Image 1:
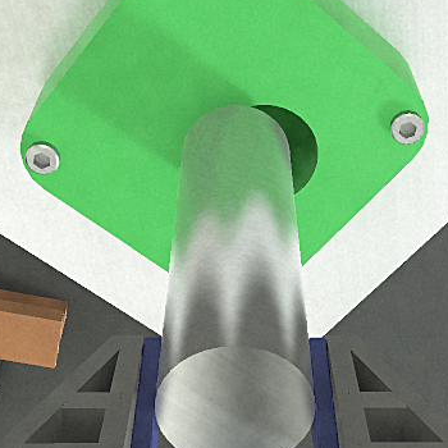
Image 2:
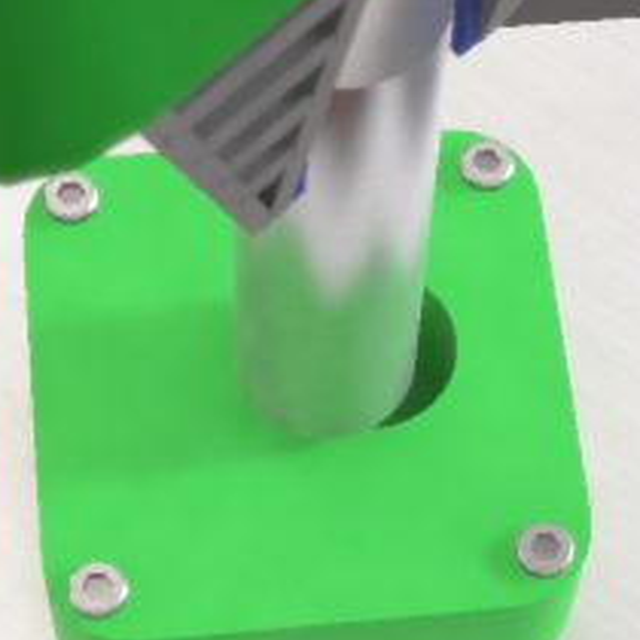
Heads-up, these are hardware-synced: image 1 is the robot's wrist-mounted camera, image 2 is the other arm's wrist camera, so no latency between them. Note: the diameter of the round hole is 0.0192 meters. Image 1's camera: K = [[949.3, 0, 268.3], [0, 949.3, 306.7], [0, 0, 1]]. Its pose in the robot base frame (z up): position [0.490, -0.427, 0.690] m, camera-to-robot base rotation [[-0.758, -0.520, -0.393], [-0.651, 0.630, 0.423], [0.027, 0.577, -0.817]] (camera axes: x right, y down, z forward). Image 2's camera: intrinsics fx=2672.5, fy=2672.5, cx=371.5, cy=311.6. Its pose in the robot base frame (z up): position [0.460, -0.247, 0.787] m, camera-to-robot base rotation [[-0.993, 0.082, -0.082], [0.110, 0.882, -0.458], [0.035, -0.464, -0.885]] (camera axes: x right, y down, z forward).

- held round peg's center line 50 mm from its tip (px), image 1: (235, 325)
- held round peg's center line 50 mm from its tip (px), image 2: (335, 99)
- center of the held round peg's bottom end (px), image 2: (324, 357)
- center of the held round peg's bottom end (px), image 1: (235, 155)
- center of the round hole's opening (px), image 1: (264, 155)
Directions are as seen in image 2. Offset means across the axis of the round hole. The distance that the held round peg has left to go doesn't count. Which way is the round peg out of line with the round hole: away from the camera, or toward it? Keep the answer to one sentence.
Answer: It is out of line toward the camera.
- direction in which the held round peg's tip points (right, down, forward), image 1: [-0.03, -0.58, 0.82]
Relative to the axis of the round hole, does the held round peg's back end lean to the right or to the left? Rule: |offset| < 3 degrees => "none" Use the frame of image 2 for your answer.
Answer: none
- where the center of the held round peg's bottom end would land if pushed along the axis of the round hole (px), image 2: (324, 368)
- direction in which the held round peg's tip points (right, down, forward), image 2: [-0.03, 0.46, 0.89]
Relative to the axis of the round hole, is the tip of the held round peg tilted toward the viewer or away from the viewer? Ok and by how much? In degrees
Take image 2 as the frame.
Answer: 0.0 degrees
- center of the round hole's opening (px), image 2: (366, 346)
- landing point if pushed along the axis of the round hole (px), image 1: (235, 148)
